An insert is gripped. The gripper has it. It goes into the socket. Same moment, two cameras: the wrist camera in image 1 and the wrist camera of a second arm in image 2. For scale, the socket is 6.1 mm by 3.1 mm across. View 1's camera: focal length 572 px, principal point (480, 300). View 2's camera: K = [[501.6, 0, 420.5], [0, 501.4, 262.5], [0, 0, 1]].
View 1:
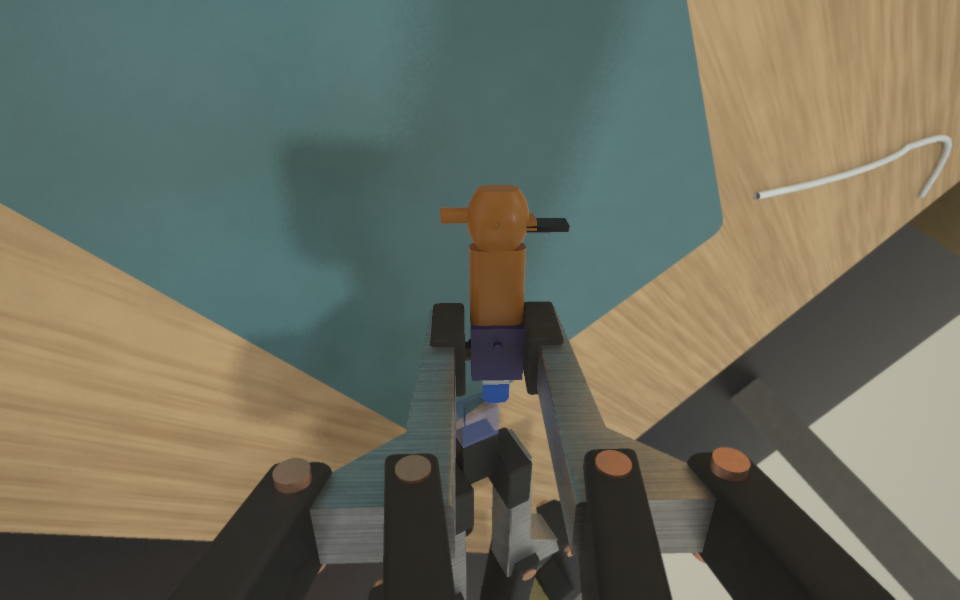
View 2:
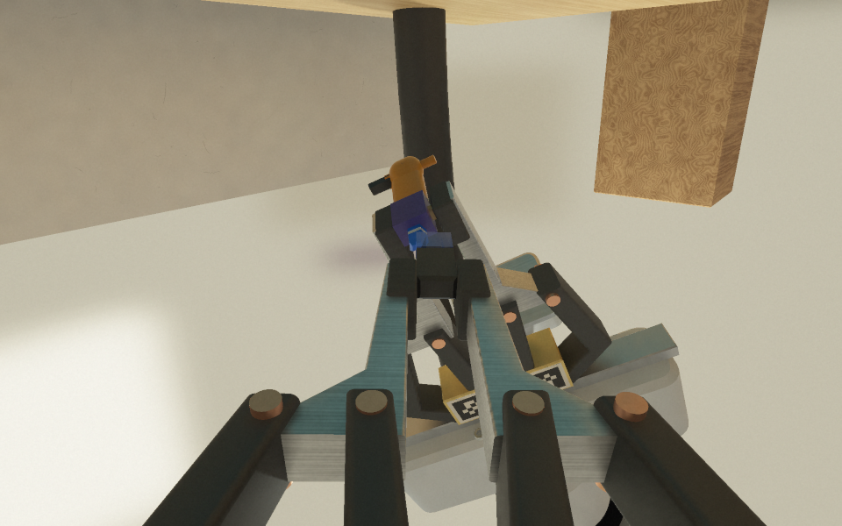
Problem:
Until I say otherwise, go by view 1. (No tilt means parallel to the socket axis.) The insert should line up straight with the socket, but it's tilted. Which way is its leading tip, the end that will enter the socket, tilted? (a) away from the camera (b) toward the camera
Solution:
b
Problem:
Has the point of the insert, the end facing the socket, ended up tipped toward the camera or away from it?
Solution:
Toward the camera
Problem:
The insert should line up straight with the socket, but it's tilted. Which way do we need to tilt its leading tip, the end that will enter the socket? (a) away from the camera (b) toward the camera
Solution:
a
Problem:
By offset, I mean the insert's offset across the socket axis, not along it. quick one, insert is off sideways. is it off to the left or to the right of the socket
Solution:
to the right
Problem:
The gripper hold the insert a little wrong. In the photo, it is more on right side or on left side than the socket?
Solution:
Right side
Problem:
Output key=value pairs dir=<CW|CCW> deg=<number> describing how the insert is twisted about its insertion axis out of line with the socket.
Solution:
dir=CW deg=26
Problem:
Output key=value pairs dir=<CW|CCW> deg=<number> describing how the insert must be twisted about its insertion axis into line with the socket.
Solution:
dir=CCW deg=26
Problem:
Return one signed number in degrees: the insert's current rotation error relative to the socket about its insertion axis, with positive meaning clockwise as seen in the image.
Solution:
26
